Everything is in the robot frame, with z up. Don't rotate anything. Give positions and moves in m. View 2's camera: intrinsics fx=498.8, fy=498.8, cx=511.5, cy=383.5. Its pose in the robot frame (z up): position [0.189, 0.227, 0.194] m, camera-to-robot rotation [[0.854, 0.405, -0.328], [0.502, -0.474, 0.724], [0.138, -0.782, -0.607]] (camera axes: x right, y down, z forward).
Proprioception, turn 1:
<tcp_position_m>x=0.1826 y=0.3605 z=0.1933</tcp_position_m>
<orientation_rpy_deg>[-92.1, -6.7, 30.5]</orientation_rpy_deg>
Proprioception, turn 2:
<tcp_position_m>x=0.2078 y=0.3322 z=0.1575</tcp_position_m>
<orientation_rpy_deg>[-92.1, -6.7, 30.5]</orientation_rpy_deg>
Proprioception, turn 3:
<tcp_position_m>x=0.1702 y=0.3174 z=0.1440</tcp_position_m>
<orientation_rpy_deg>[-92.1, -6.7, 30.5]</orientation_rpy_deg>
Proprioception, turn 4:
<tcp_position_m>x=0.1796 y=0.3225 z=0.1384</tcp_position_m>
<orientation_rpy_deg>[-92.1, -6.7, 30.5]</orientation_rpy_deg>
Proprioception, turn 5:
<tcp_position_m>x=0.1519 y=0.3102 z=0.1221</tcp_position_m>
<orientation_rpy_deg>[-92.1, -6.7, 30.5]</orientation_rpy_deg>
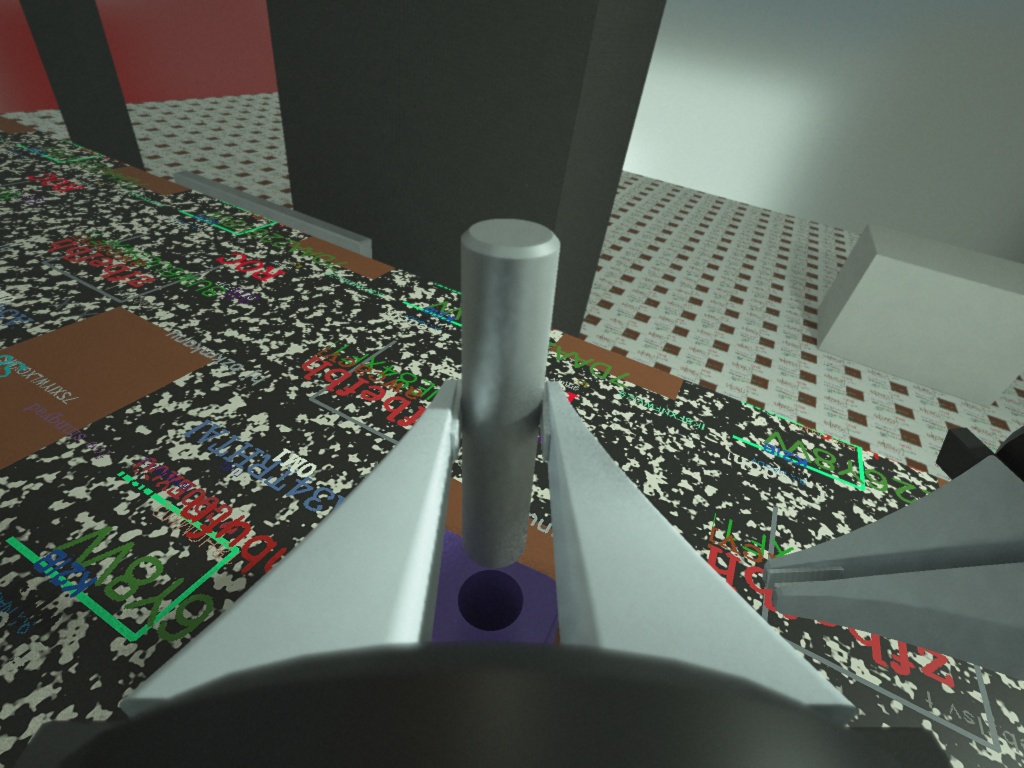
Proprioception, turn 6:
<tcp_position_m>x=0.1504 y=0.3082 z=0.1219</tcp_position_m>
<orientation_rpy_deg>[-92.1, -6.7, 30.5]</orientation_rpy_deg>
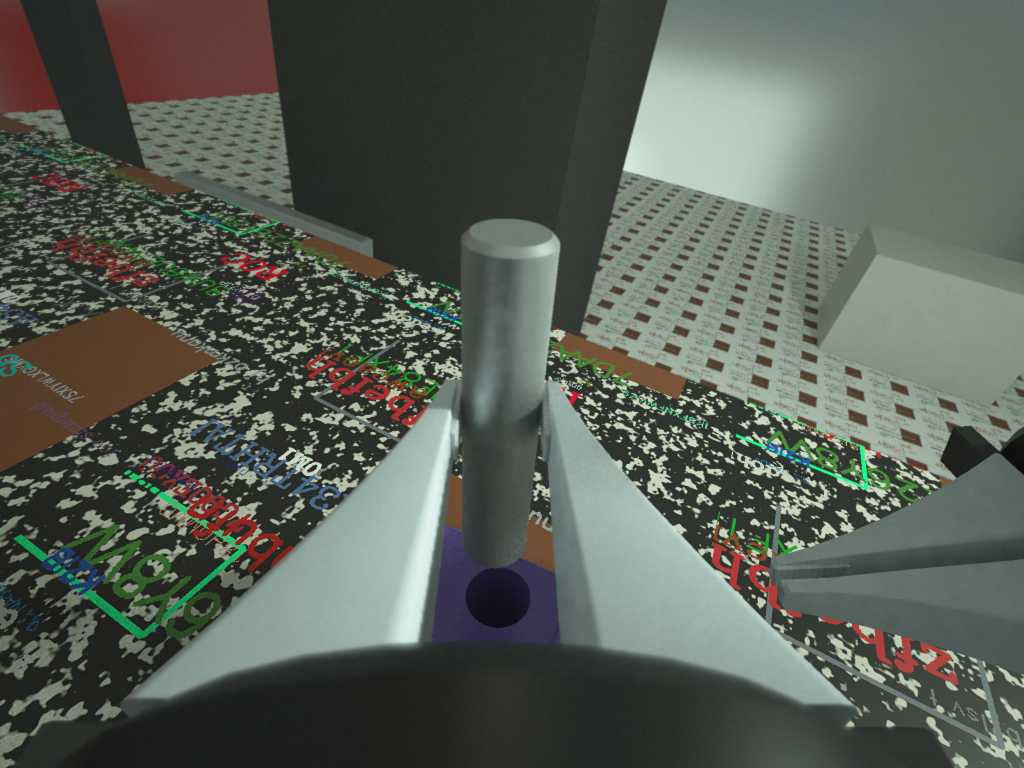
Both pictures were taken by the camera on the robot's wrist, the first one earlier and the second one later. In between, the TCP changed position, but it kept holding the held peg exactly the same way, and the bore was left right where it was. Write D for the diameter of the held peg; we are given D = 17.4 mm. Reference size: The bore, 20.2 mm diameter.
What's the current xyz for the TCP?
x=0.1504 y=0.3082 z=0.1219
